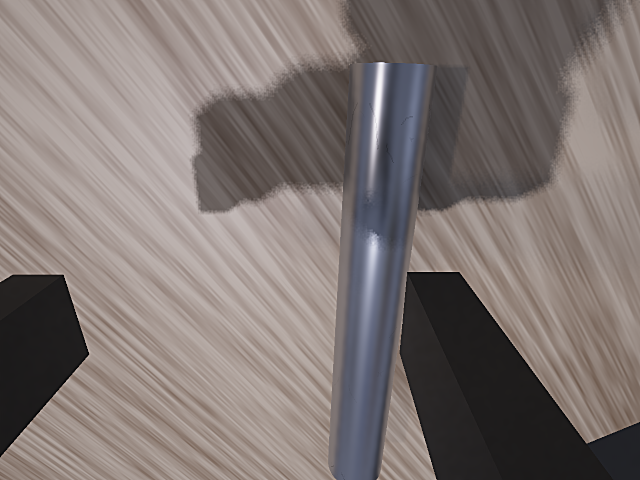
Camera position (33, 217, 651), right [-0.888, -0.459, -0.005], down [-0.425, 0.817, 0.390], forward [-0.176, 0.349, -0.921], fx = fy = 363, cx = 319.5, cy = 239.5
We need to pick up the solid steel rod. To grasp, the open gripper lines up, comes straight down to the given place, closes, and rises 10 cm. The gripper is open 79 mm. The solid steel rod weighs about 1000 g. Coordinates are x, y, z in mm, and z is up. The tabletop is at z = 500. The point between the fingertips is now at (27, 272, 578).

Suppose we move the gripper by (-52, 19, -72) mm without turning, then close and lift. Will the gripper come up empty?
No.

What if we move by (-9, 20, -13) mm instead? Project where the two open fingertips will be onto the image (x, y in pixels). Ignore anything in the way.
(119, 350) and (383, 349)

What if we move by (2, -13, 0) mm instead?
(82, 270) and (427, 267)
